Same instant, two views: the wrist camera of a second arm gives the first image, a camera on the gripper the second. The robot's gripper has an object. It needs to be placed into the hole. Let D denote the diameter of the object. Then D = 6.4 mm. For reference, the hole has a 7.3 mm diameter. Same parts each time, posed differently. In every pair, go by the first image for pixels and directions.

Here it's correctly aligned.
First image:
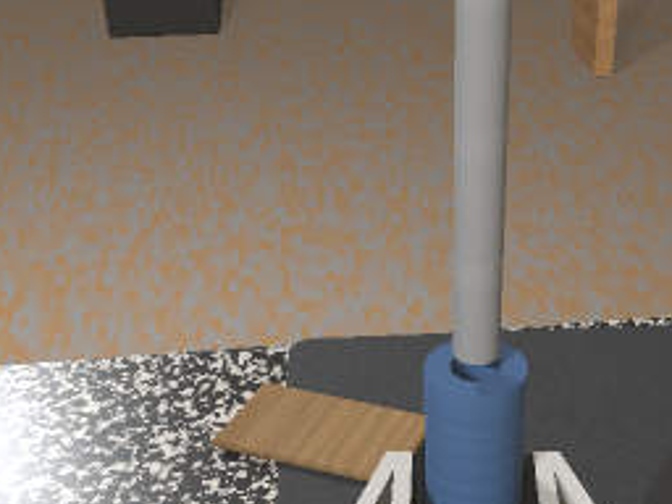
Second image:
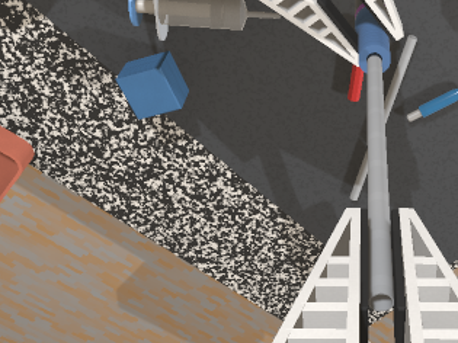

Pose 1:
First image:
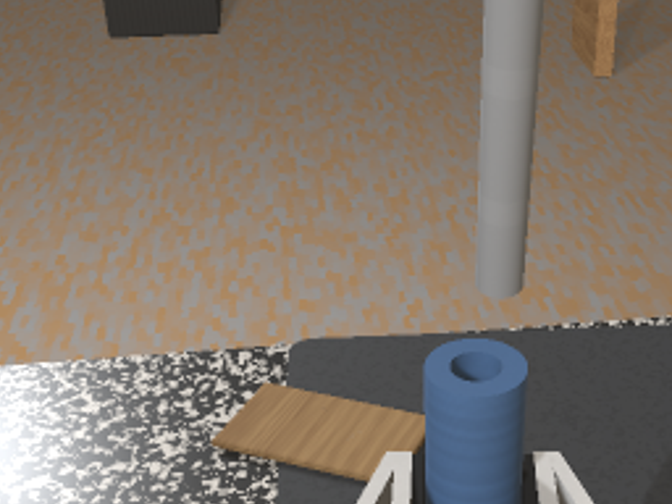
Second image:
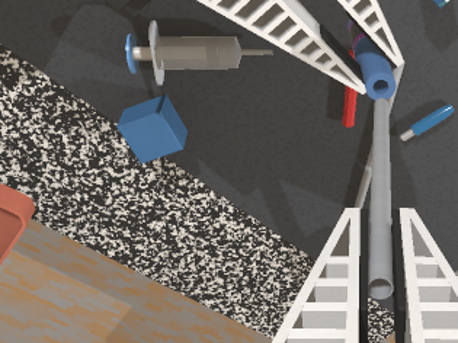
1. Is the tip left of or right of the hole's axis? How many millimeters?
right, 2.8 mm
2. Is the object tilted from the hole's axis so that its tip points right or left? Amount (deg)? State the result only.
left, 1°
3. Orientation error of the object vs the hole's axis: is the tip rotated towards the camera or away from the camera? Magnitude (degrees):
away, 10°
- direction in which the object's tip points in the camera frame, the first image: [-0.02, 0.70, 0.72]
